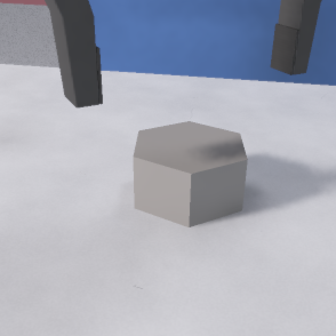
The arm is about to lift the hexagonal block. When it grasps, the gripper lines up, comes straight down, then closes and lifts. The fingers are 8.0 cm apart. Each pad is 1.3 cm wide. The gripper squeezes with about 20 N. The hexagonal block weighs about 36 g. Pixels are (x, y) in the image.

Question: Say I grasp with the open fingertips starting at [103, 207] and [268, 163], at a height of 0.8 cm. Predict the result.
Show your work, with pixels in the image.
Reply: Way in: clear.
The fingers overlap it by 1.6 cm from their tips.
Width at the pads: 5.0 cm
Once gripped, the pads press on it head-on.
Weight: about 36 g
Center of mass: [189, 169], 0.5 cm horizontally from the middle of where it's gripped
The pads can hold that.
Answer: It's held firmly, and lifts cleanly.
